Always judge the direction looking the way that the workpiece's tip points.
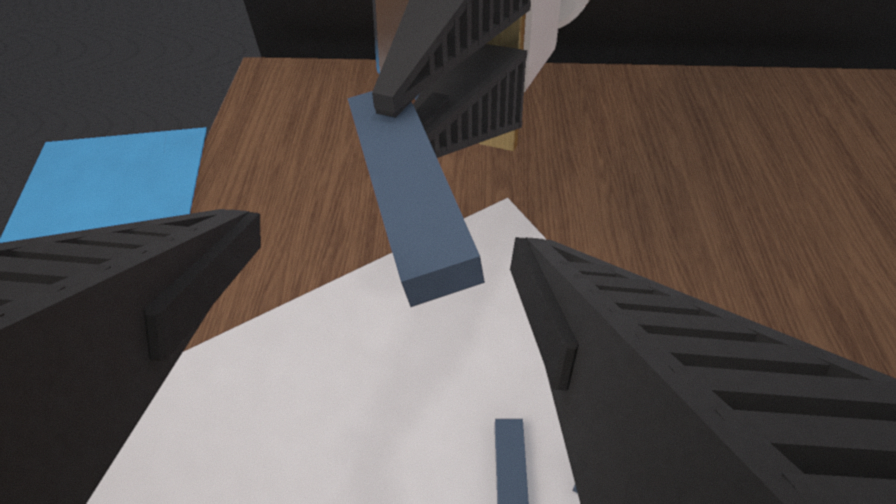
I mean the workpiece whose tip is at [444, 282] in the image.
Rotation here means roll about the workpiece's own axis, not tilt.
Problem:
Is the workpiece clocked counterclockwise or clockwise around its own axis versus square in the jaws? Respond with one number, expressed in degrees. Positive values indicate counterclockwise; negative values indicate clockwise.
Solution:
-8

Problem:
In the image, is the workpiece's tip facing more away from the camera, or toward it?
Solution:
Toward
